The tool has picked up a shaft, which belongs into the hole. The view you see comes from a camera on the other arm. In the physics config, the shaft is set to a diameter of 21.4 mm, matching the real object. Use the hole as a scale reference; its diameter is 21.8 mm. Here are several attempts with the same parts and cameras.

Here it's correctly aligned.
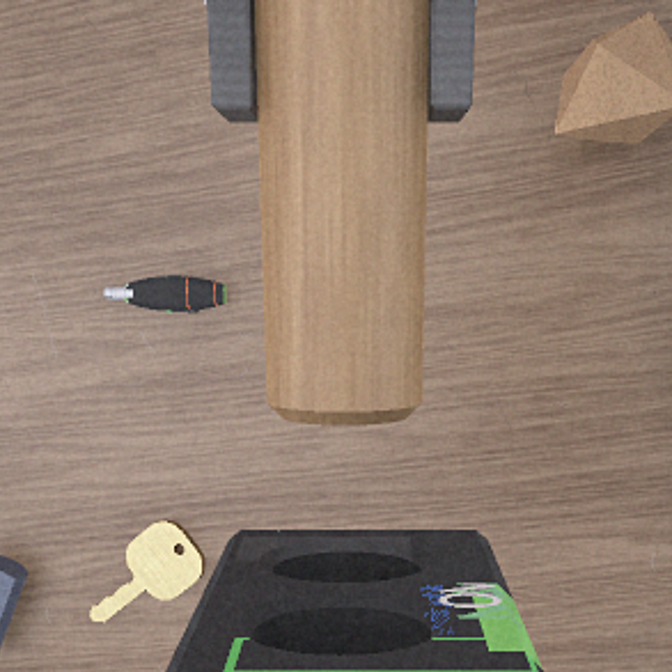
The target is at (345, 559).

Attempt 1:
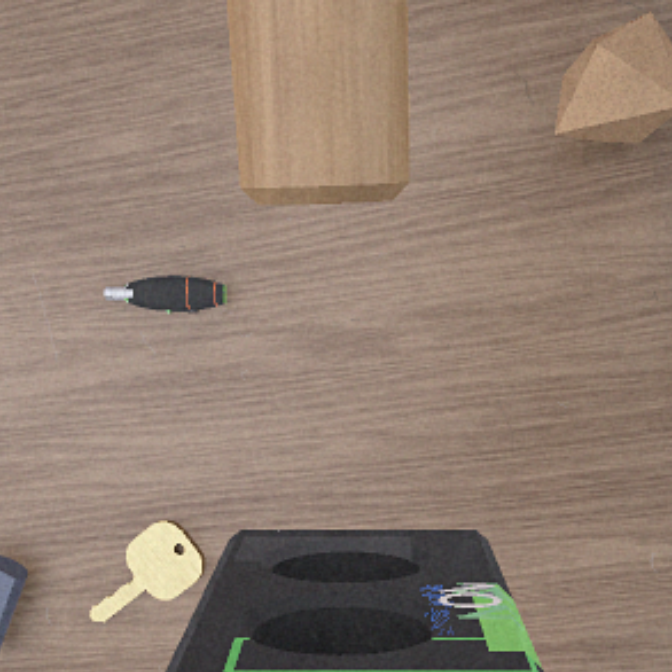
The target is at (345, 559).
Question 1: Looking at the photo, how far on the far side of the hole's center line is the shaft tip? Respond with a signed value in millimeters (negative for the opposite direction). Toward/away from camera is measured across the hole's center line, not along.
-2.4
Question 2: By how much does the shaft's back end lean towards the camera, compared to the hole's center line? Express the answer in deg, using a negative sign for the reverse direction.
4
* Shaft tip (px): (325, 202)

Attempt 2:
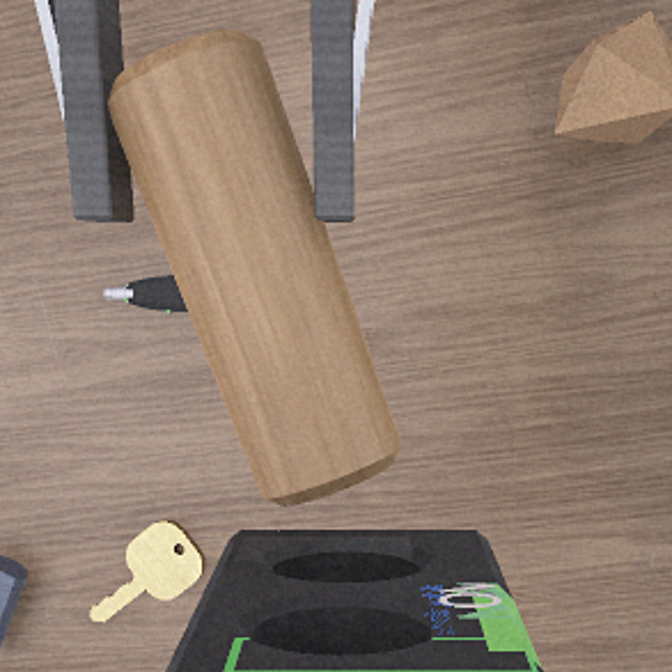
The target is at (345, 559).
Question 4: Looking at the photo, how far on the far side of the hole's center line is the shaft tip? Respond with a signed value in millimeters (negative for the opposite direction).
3.3
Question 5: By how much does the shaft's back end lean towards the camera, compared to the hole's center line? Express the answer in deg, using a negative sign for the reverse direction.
-2
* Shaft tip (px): (336, 482)

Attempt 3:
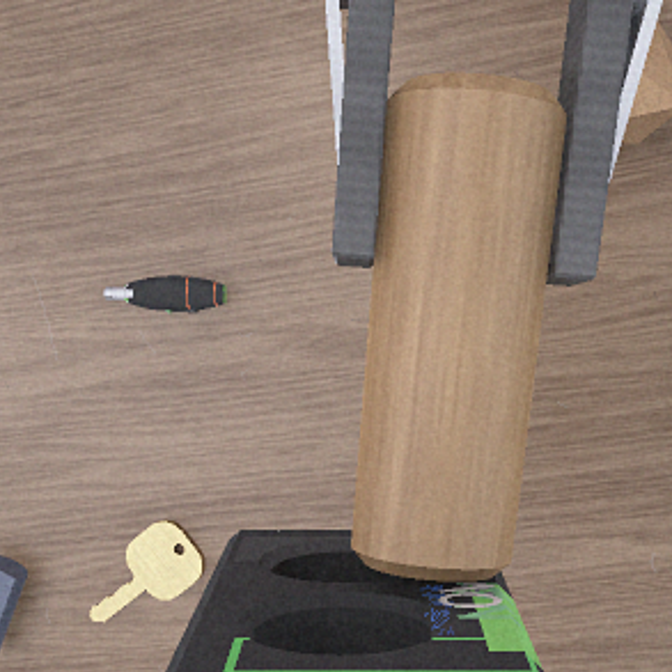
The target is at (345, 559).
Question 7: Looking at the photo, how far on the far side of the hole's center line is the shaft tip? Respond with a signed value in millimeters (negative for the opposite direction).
-12.4
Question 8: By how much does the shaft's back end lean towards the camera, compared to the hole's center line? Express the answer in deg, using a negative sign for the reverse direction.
-4
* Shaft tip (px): (429, 567)

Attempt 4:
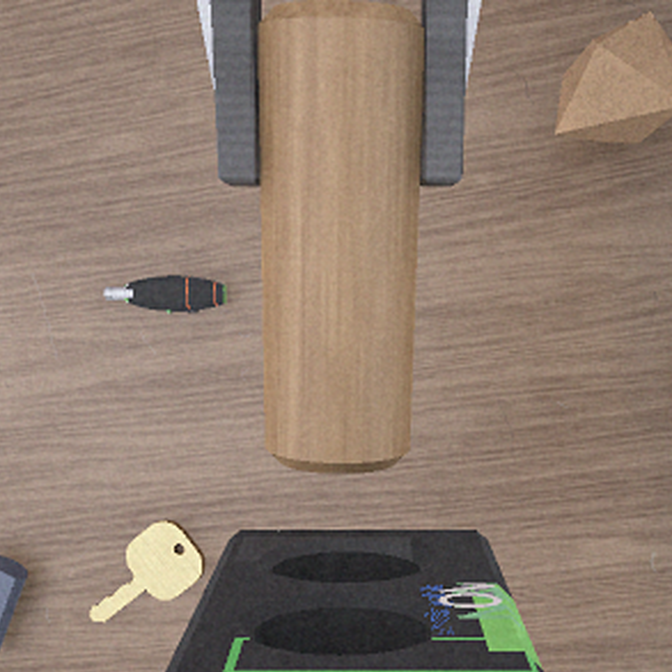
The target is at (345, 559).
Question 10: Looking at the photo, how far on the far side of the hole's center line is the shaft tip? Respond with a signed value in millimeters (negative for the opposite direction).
9.1
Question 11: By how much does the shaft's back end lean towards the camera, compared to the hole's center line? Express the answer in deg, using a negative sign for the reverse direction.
3
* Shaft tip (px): (337, 460)

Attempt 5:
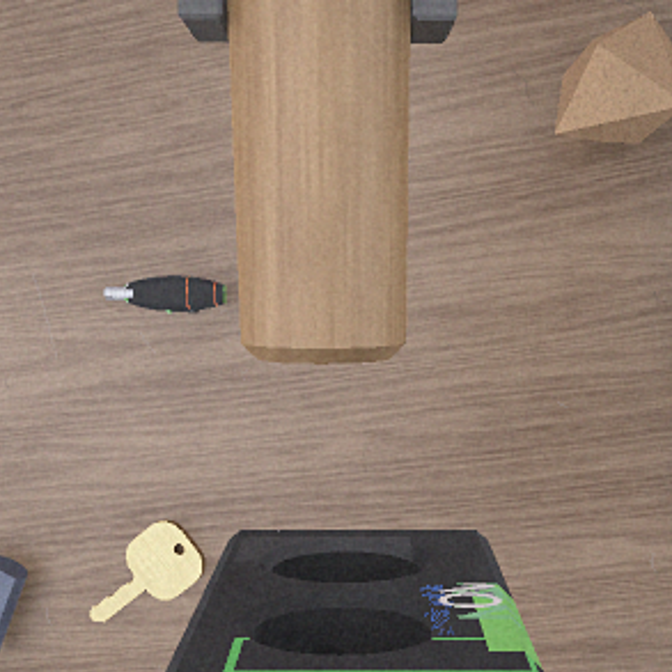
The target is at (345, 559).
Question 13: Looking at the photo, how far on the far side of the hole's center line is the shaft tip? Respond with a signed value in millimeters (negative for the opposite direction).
-6.3
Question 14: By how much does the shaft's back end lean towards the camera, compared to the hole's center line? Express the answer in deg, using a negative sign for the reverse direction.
0
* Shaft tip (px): (323, 358)

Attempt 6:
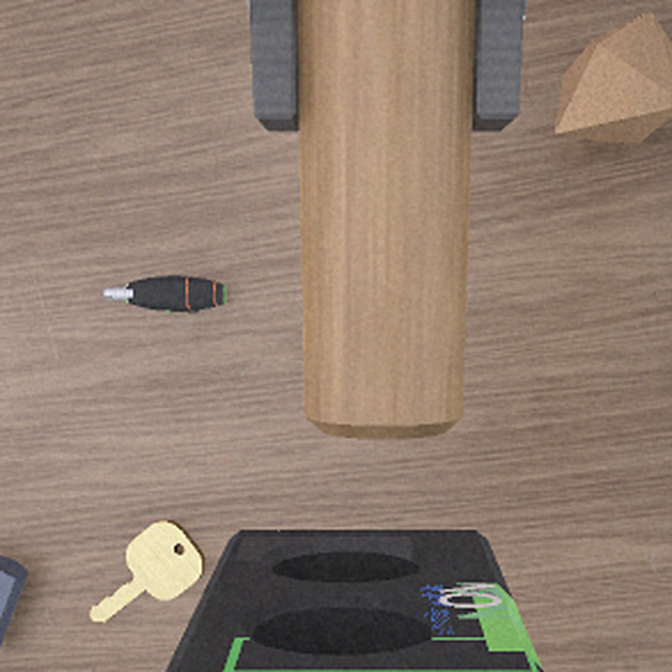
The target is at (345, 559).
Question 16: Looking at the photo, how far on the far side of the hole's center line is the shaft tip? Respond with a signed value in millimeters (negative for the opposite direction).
-3.2
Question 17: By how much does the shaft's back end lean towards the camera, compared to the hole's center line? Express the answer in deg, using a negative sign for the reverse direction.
0
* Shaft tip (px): (383, 429)
